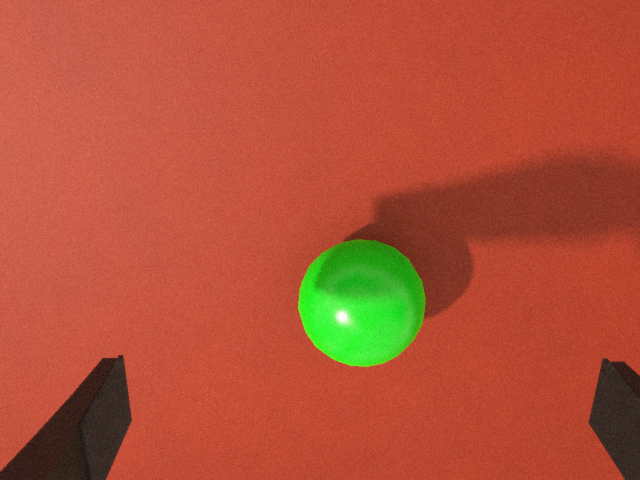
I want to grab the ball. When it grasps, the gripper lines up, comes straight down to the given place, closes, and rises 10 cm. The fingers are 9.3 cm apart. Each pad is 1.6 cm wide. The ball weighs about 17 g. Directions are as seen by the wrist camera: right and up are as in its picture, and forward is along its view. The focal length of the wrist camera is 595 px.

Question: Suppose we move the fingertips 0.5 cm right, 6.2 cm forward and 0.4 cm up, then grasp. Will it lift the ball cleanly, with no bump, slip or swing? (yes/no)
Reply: yes

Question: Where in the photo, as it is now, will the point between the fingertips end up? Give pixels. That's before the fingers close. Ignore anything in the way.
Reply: (362, 326)
